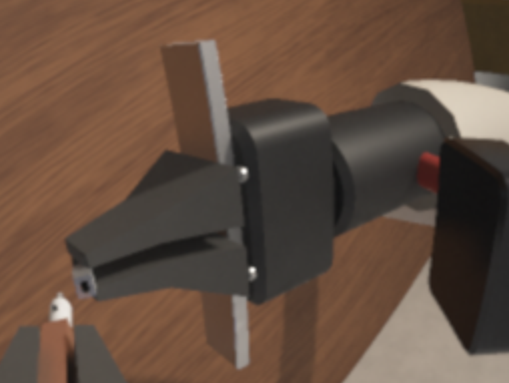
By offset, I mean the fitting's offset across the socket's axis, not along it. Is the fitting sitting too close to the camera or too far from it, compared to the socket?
Too far
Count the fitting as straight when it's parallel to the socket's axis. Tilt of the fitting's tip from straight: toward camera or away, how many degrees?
Away, 5°
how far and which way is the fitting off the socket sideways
7 mm left
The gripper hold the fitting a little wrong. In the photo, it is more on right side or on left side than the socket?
Left side
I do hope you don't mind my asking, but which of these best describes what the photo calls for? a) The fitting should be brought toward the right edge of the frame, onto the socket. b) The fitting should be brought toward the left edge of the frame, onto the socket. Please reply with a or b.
a
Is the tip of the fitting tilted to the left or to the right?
The tip is tilted to the right.
